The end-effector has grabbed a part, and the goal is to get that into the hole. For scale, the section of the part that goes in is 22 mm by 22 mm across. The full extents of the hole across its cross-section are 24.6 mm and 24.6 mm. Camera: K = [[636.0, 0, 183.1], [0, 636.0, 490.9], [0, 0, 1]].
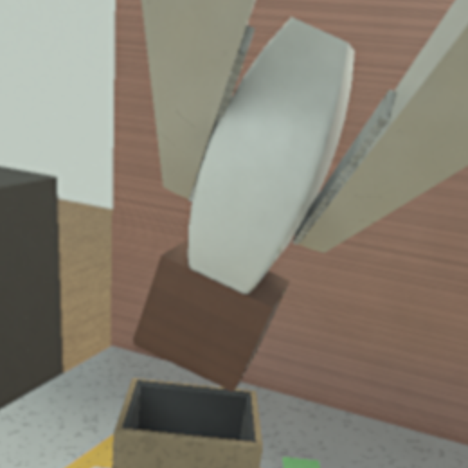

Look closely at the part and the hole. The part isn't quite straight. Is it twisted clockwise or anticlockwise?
clockwise
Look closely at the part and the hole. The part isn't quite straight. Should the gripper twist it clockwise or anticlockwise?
anticlockwise
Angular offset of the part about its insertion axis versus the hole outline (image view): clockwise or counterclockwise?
clockwise
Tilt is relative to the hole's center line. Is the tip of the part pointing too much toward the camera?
No
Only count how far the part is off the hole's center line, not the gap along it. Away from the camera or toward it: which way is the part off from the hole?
away
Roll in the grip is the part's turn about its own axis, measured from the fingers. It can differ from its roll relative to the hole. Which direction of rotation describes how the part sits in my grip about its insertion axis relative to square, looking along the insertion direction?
Clockwise
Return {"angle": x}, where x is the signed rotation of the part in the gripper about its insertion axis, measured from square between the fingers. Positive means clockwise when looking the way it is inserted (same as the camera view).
{"angle": 12}
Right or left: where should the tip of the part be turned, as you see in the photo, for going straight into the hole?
right
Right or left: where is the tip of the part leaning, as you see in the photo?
left
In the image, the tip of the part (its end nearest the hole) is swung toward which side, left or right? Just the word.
left
